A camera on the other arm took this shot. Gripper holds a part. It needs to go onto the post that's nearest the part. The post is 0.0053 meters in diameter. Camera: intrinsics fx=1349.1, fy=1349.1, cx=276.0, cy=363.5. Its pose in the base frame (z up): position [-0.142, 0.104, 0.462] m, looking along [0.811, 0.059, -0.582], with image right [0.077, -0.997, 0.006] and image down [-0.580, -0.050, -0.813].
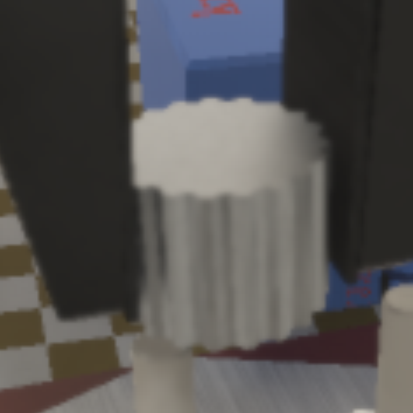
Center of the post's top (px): (162, 341)
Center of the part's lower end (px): (224, 291)
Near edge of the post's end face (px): (162, 359)
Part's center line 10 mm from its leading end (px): (219, 186)
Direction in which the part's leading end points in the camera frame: [0.02, 0.81, 0.58]
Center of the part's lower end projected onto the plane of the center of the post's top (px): (225, 334)
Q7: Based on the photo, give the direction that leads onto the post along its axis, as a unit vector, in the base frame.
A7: [0.00, 0.00, -1.00]
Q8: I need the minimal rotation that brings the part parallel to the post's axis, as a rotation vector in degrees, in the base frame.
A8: [1, 0, 0]
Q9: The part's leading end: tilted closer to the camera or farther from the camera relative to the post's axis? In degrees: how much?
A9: 0.3 degrees closer
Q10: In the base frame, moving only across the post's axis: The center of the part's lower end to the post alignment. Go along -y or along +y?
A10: +y
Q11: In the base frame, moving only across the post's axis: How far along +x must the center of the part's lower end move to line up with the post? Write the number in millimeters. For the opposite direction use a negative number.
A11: -2
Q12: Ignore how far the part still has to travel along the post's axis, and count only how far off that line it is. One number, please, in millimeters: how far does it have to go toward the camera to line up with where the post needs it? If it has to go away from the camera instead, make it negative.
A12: +1 mm
